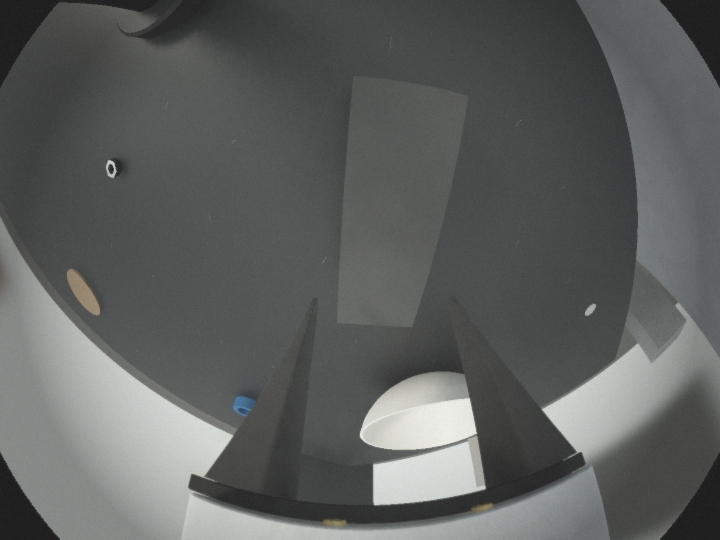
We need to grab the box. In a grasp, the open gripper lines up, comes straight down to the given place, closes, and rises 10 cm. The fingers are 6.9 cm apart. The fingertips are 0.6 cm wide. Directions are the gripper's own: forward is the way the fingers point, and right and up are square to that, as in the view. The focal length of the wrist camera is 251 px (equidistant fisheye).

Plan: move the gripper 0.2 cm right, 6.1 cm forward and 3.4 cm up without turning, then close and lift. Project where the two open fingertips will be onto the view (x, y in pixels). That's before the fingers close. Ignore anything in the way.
(329, 199) and (433, 199)

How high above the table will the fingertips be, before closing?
1.0 cm

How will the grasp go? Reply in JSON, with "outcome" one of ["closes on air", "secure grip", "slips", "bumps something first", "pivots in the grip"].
{"outcome": "secure grip"}

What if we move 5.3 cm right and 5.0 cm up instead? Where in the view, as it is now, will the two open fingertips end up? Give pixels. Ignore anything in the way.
(432, 209) and (555, 218)

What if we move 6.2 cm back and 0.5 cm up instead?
(294, 408) and (488, 399)
